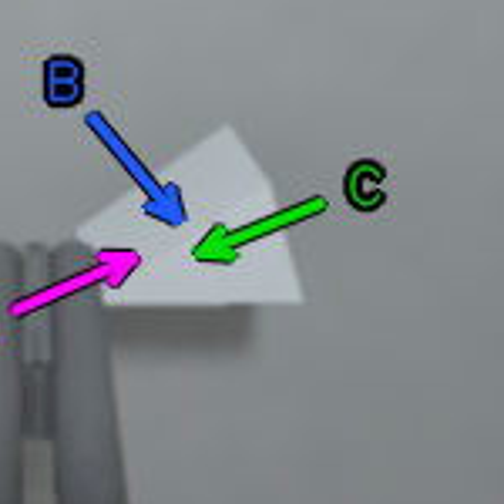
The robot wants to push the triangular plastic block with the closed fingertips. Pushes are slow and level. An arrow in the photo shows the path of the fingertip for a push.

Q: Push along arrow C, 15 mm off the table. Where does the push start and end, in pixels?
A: From [320, 203] to [201, 252]

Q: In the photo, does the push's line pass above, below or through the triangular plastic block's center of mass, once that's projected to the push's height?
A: Below it

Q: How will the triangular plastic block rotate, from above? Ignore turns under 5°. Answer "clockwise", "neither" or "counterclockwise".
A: clockwise
